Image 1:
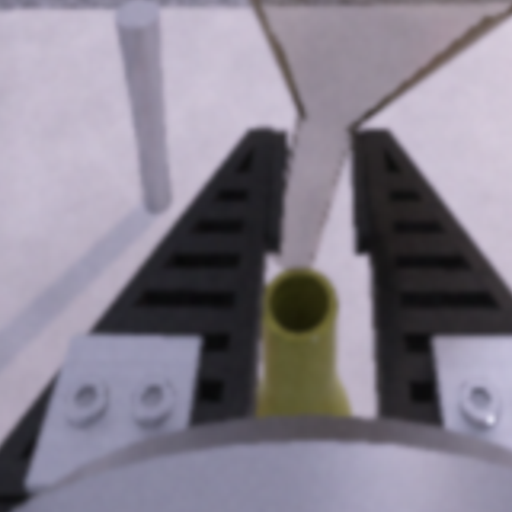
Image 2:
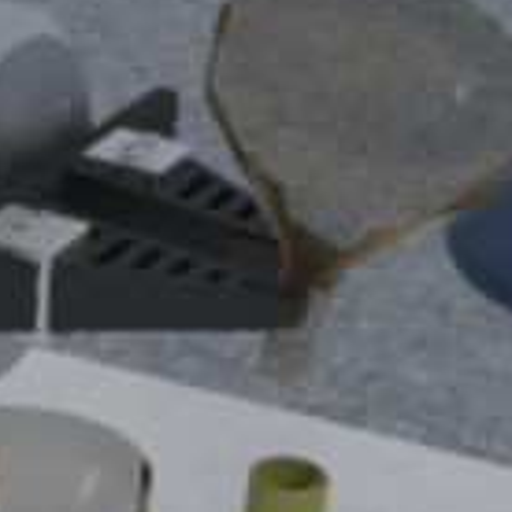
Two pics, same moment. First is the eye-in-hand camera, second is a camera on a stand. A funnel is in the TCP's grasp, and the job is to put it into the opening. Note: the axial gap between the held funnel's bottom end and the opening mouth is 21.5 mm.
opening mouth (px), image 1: (299, 302)
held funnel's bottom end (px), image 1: (292, 253)
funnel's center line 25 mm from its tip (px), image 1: (322, 135)
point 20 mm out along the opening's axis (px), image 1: (299, 234)
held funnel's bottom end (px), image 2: (279, 368)
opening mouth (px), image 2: (289, 474)
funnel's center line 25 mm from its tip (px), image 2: (310, 272)
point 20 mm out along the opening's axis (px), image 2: (300, 384)
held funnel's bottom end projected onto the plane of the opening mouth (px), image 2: (268, 465)
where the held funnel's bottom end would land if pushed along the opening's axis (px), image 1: (292, 327)
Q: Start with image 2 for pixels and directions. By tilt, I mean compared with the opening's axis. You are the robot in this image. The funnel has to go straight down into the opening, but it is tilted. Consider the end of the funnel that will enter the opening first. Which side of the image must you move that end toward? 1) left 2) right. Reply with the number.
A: 2
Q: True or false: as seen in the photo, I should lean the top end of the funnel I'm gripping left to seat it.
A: True
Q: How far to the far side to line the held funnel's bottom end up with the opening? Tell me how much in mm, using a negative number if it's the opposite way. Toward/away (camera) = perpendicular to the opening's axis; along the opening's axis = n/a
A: -3
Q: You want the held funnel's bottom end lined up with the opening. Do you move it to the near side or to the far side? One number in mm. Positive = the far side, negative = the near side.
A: -3
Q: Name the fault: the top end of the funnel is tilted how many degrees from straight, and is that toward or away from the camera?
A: 17 degrees toward the camera
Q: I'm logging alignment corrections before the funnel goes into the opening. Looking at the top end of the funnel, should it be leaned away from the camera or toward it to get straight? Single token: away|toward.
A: away
